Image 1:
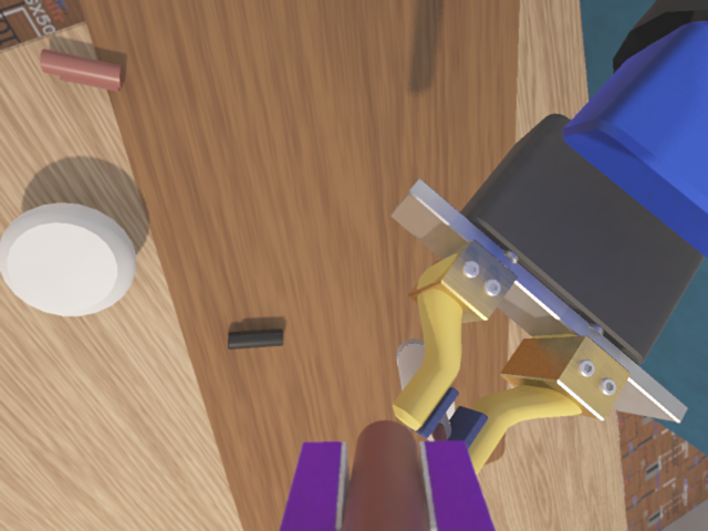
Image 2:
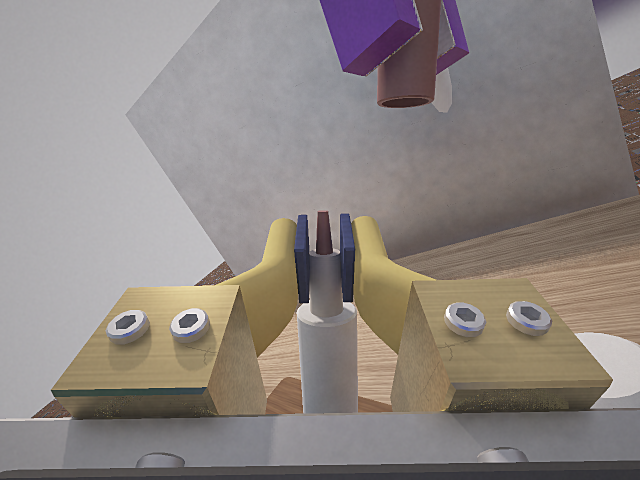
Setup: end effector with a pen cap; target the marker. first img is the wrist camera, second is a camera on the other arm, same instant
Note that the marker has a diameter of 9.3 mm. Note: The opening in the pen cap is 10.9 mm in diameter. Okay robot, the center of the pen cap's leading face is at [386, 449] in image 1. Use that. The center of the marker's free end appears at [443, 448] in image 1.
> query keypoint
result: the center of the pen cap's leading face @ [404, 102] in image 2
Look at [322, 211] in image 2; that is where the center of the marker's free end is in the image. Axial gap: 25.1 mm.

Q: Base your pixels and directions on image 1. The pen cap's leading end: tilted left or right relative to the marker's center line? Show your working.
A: Leading end at [386, 449]
20 mm back along its center line: [385, 509]
If it were straight, that would be at [389, 510]
The difference has a component of 4.0 px left
At about 5.92 px/mm, that's 4.0 / 5.92 = 0.7 mm
Its rear end leans asin(0.7 / 20) = 2° that way, so its leading end points right
Final answer: Right
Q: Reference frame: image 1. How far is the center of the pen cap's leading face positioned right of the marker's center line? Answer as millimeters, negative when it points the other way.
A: -13.5
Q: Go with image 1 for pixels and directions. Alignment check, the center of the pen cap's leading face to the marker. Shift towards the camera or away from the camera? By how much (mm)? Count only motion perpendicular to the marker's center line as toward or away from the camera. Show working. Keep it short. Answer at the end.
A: Image 1: leading end at [386, 449], marker at [443, 448]
Image 2: leading end at [404, 102], marker at [322, 211]
Let g be the gap along the axis, d the offset away from image 1's camera, and s the offset to the right in image 1
s ≈ -13.5 mm
In image 1 it looks -2.8 mm out along the axis: 0.48 g + 0.87 d + 0.1 s = -2.8
In image 2 it looks 24.9 mm out along the axis: 0.99 g + 0.1 d - 0.12 s = 24.9
Solving: g = 25.1 mm, d = -15.5 mm
Final answer: Away, 15.5 mm
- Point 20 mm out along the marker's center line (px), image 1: [457, 493]
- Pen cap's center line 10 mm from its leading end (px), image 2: [407, 56]
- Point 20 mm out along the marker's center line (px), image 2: [319, 128]
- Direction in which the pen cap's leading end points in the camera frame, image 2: [0.01, 0.97, 0.23]
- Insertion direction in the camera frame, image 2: [0.04, 0.97, 0.25]
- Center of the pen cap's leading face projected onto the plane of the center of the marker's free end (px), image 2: [402, 207]
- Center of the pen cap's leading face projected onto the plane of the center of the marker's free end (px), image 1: [384, 402]
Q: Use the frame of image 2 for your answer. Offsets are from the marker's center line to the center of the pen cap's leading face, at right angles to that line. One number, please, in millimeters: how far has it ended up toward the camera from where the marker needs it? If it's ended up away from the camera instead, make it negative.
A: -3.6 mm
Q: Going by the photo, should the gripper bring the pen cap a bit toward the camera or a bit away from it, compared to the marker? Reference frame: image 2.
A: A bit toward the camera, 3.6 mm.
